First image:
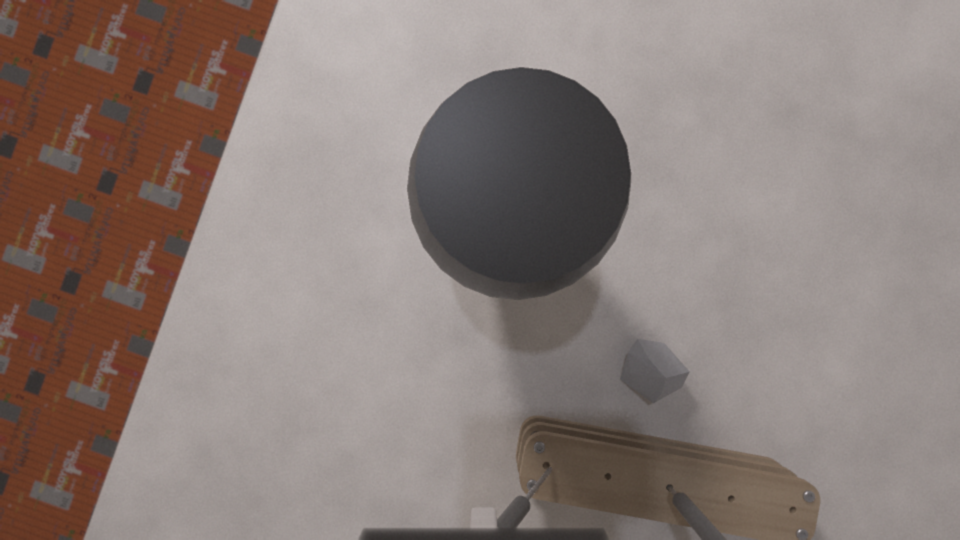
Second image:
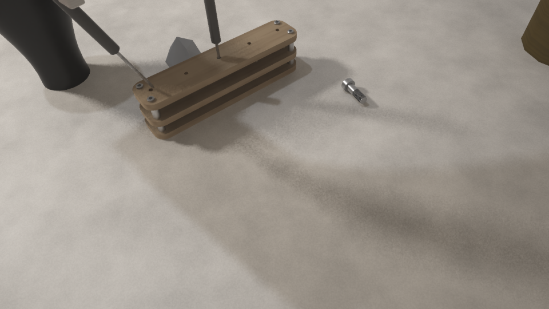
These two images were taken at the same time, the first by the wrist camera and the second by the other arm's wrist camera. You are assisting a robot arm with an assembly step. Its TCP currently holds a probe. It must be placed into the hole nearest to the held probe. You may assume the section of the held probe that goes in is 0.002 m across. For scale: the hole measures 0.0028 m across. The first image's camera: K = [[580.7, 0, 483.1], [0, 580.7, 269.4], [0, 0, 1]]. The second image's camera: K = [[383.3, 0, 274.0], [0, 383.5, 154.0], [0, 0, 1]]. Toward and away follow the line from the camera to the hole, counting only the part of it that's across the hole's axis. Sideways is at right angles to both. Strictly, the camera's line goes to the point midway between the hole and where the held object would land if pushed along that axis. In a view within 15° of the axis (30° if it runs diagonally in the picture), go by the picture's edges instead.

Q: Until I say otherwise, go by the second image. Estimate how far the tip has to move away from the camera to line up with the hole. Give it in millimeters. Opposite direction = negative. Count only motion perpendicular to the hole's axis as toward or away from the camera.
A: 0
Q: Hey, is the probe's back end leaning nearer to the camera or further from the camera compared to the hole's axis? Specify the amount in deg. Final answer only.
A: 10 degrees nearer
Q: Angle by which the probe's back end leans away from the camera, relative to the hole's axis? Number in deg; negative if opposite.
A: -10
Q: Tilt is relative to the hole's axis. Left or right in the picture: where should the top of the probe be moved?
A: Right
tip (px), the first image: (551, 467)
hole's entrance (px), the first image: (546, 465)
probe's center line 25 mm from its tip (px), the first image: (534, 489)
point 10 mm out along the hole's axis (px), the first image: (549, 474)
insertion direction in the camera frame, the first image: [0.00, 0.00, 1.00]
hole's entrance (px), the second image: (150, 89)
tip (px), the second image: (154, 88)
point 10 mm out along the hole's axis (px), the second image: (146, 77)
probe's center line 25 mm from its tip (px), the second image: (130, 65)
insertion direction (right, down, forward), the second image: [0.03, 0.64, 0.77]
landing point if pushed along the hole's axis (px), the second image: (154, 88)
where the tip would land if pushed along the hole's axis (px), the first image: (551, 467)
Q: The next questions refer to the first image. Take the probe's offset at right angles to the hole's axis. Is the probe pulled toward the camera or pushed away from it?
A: pushed
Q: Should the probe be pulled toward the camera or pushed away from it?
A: pulled
